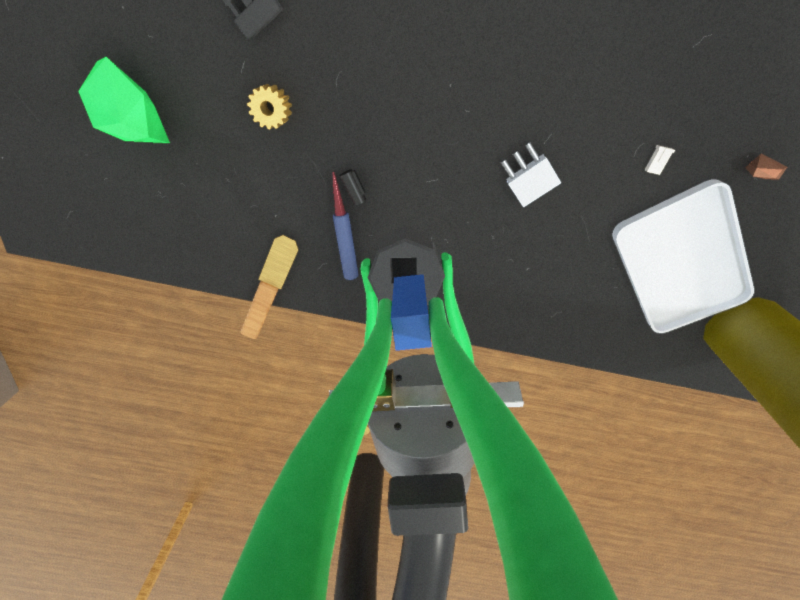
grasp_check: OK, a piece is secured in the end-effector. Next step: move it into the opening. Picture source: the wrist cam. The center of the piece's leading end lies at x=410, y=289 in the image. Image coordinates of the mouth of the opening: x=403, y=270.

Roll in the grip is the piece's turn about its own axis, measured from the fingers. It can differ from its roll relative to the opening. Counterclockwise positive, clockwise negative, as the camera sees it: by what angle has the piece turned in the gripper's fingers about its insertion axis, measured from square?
5°
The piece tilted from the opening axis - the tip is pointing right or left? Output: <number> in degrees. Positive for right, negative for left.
-1
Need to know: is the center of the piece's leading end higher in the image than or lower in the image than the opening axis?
lower
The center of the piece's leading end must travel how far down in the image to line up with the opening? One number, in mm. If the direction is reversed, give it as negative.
-0.7
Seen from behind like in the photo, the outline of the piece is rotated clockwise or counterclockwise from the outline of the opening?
counterclockwise
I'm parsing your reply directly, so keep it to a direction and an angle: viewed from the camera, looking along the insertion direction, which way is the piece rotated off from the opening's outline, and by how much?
counterclockwise 5°
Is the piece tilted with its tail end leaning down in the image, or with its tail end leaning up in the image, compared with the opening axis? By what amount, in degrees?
down, 4 degrees
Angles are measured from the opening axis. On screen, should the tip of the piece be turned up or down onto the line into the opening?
down
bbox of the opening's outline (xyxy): [390, 257, 416, 283]
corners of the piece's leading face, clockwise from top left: x=394, y=277, x=423, y=274, x=426, y=301, x=397, y=304
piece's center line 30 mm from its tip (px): x=411, y=323
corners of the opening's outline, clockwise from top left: x=390, y=258, x=416, y=257, x=416, y=282, x=391, y=283
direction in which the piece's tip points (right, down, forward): [0.02, -0.37, 0.93]
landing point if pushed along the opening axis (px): x=410, y=272
